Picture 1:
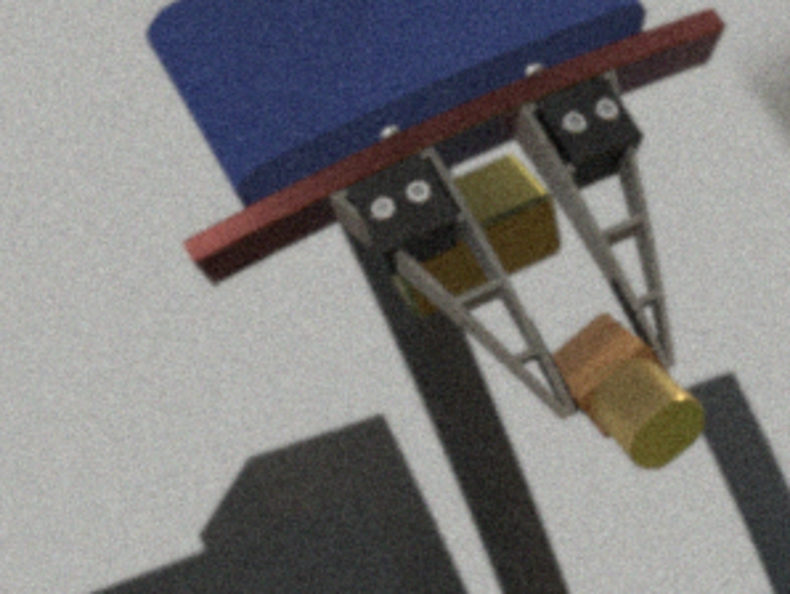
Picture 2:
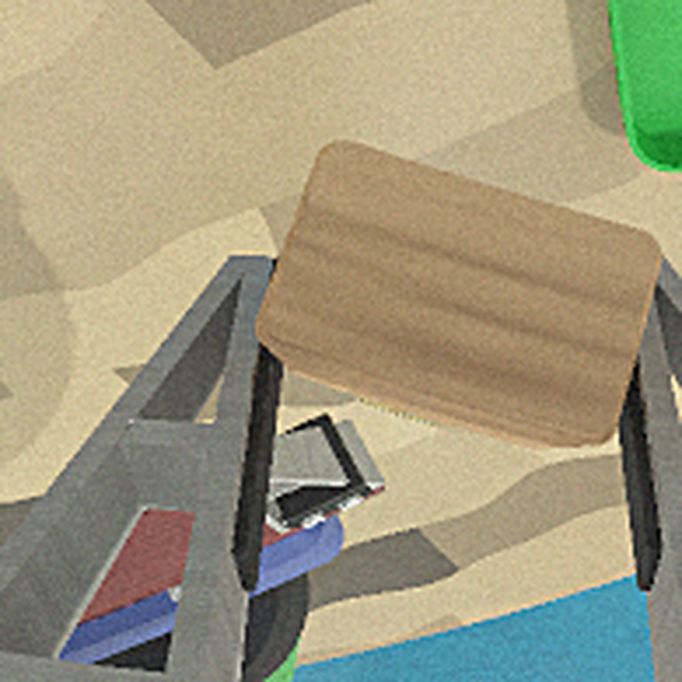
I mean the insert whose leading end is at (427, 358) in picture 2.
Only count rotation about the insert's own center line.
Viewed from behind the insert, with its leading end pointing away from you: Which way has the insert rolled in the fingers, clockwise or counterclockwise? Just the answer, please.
Clockwise

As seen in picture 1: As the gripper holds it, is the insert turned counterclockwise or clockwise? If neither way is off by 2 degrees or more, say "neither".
Counterclockwise

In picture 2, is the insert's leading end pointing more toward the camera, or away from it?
Away
